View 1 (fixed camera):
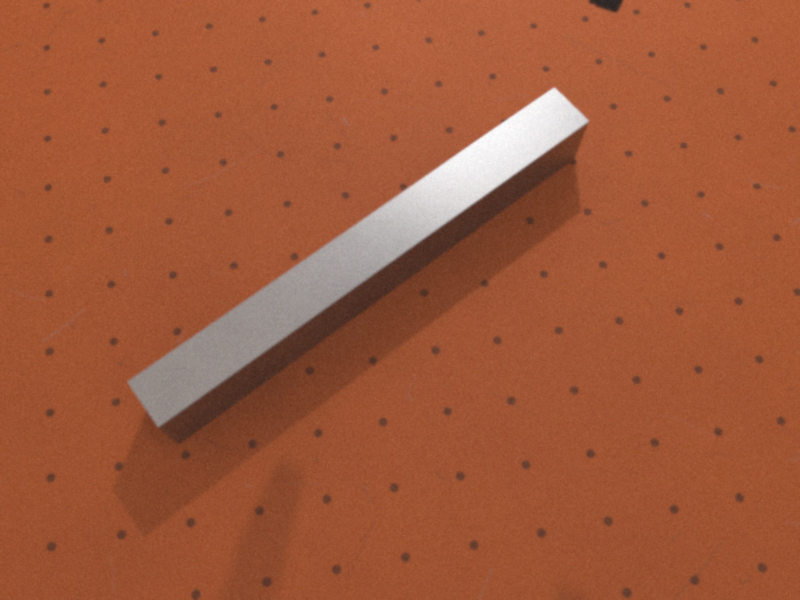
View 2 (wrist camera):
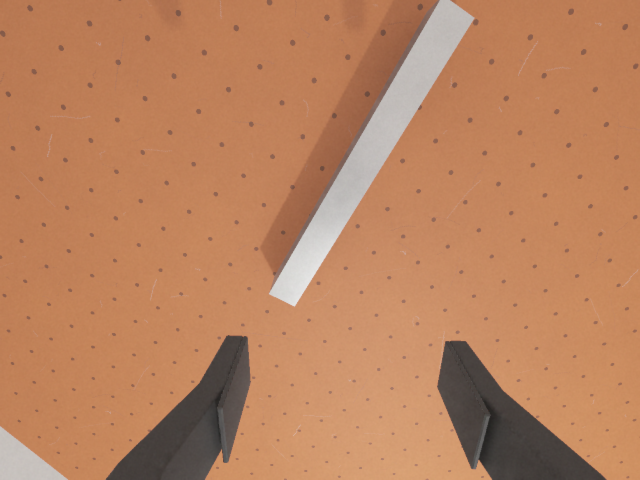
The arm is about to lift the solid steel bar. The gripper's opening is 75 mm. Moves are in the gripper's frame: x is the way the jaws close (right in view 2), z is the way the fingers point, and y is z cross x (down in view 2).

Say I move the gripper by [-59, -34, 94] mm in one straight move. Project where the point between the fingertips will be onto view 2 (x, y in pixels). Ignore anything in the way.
[243, 211]

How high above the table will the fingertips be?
42 mm

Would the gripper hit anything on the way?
No.
